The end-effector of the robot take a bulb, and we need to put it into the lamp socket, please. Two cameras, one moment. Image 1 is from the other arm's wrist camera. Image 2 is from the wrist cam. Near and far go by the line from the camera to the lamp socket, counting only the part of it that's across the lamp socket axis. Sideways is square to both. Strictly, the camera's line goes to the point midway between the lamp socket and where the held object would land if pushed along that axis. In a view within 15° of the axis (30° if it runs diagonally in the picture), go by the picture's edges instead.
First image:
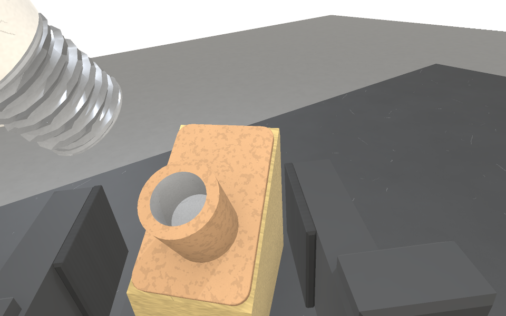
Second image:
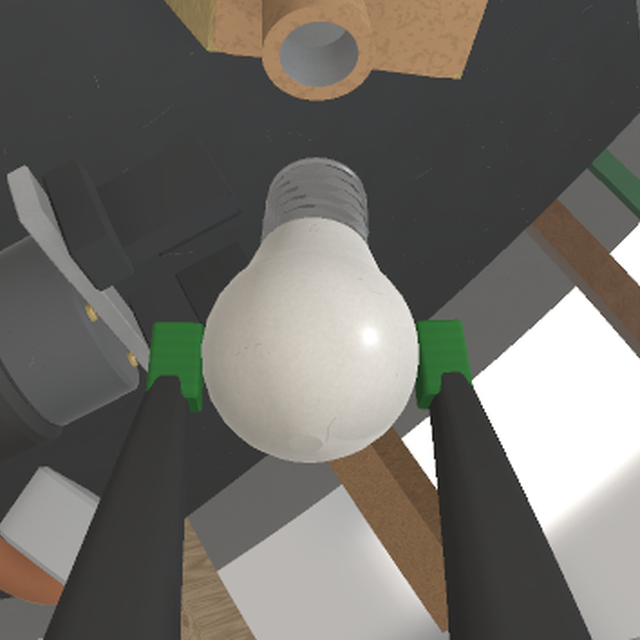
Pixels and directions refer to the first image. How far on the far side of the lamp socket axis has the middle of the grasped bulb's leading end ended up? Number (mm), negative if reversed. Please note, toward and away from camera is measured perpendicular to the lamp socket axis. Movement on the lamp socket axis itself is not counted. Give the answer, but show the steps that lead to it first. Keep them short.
The first image: leading end at x=86, y=115, lamp socket at x=177, y=197
The second image: leading end at x=317, y=196, lamp socket at x=319, y=55
Let g be the gap along the axis, d the offset away from the first image's camera, and s the offset to the right in the first image
s ≈ -3.6 mm
In the first image it looks 33.4 mm out along the axis: 0.54 g + 0.84 d + 0.02 s = 33.4
In the second image it looks 36.2 mm out along the axis: 0.55 g - 0.52 d + 0.65 s = 36.2
Solving: g = 67.0 mm, d = -3.2 mm
=> -3.2
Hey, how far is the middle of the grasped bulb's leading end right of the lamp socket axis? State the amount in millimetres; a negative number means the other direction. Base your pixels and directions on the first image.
-3.6
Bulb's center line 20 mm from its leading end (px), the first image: x=16, y=69
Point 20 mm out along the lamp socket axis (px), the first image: x=159, y=177
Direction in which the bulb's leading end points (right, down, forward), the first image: [0.35, 0.41, 0.84]
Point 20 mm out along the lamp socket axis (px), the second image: x=323, y=90
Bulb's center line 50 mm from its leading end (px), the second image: x=310, y=341
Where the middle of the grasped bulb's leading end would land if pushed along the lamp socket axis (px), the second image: x=305, y=54
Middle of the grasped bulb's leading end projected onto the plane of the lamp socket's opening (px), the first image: x=175, y=207
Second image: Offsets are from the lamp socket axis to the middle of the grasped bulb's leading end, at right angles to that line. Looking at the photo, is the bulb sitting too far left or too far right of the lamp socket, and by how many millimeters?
Too far left, 4.6 mm
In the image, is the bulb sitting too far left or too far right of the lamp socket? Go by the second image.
Left
